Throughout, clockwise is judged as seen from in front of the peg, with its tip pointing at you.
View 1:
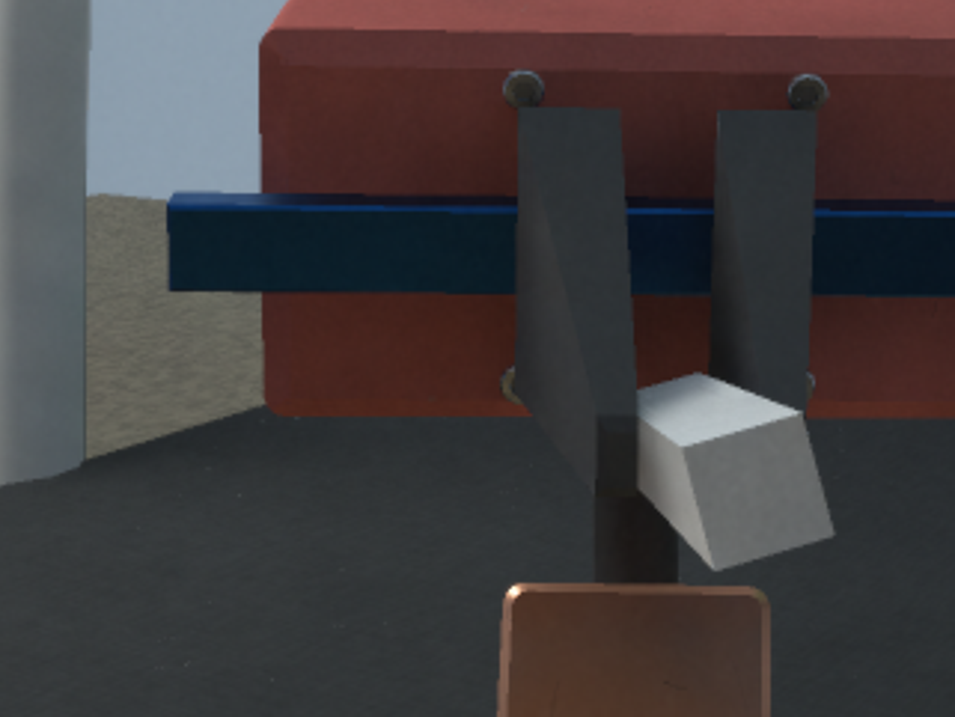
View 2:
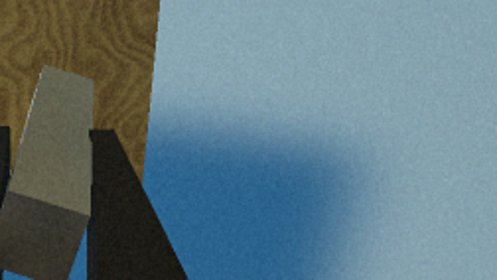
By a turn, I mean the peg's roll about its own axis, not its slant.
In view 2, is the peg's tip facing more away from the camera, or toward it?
away
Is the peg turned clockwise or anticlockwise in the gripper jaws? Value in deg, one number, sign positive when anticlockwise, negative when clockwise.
+16
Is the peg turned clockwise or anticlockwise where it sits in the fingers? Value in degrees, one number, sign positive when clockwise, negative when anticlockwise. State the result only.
-16
